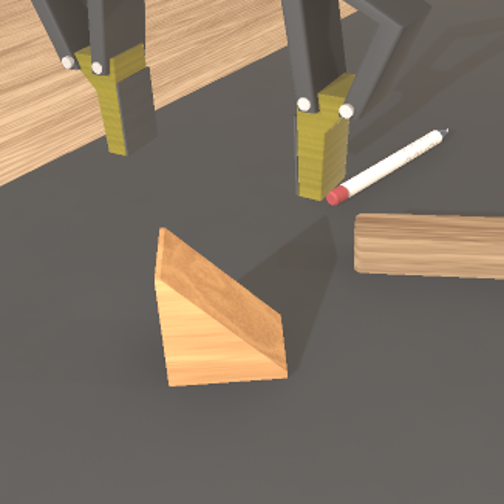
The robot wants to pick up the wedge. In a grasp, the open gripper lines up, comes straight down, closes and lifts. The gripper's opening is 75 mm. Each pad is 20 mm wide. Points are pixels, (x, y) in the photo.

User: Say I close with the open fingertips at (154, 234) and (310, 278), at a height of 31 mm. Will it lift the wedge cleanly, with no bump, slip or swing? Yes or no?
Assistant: No
